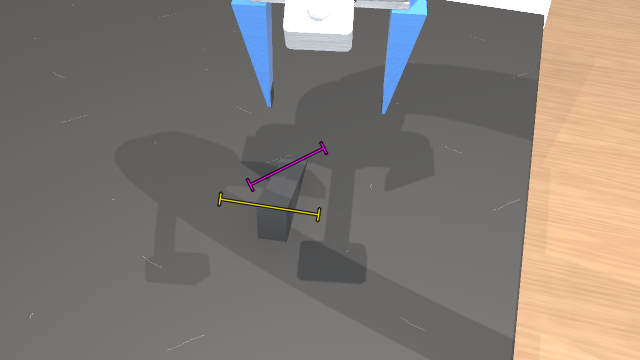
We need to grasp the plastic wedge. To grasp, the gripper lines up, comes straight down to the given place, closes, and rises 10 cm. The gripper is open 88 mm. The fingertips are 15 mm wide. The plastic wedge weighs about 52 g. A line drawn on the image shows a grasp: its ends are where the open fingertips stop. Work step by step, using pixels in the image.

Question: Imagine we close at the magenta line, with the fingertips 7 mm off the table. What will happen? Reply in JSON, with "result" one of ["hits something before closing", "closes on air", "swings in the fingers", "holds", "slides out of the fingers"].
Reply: Open fingertips: (250, 184) and (323, 148)
Way in: clear.
The fingers overlap it by 8 mm from their tips.
They meet a corner or a slope.
That's too steep for friction to hold.
Answer: {"result": "slides out of the fingers"}
